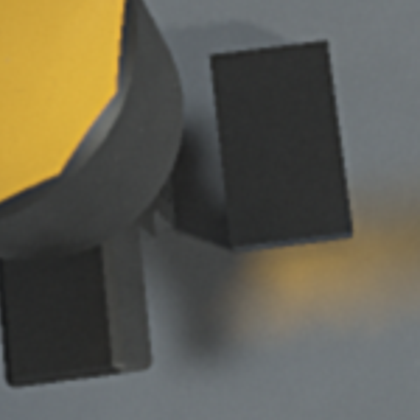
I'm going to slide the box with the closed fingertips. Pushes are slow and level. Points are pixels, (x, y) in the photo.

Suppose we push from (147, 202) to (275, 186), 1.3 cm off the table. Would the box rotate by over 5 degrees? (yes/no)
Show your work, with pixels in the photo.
In the photo, it goes mostly right.
The center of mass is at (281, 147).
The push's line passes below the center of mass.
Pushing right, below the center of mass, turns it counterclockwise.
Answer: yes
